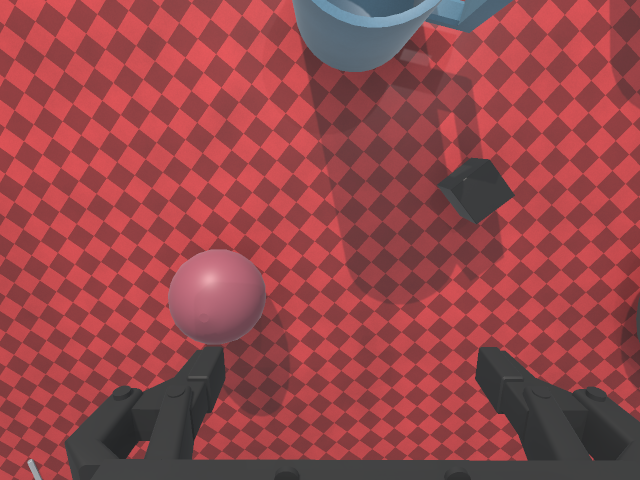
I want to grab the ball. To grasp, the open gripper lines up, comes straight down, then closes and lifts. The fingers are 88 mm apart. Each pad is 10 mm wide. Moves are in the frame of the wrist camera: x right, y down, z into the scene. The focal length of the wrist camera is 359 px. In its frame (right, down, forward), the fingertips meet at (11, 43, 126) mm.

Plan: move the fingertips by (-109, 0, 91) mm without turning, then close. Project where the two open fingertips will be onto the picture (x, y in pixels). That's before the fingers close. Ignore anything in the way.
(84, 310) and (229, 310)

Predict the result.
A finger hits the ball on the way in.

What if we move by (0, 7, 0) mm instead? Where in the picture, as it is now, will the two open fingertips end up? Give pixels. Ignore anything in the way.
(224, 382) and (476, 383)

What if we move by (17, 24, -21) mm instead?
(262, 470) and (564, 471)
